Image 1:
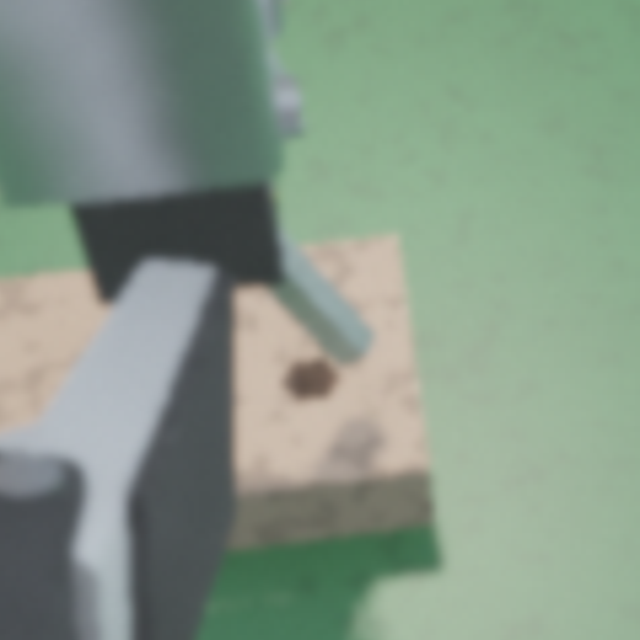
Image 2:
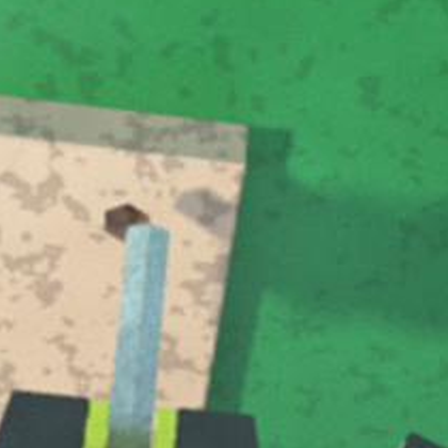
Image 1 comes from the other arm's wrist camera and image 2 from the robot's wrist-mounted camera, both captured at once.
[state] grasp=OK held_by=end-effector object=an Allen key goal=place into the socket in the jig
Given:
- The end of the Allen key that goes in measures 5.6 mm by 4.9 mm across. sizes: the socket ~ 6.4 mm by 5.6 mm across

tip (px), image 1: (353, 346)
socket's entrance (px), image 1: (310, 379)
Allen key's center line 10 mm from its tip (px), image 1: (299, 288)
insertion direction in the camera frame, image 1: [-0.01, 0.62, 0.78]
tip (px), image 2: (148, 232)
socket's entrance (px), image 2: (126, 223)
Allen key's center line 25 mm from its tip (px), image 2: (129, 434)
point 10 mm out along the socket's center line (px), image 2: (119, 275)
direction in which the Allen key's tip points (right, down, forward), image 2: [0.07, -0.93, 0.37]
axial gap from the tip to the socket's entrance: 7.2 mm
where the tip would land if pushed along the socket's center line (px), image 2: (153, 195)
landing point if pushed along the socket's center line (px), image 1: (360, 395)
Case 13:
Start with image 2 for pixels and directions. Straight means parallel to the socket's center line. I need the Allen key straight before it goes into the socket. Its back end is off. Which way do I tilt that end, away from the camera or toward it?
Toward the camera.
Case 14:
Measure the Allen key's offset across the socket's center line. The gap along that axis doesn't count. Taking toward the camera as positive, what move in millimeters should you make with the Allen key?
-4.8 mm
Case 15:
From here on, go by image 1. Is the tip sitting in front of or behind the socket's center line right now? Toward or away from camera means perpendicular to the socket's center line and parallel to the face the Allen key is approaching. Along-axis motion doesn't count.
in front
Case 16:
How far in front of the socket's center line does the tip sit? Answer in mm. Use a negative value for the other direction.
3.0
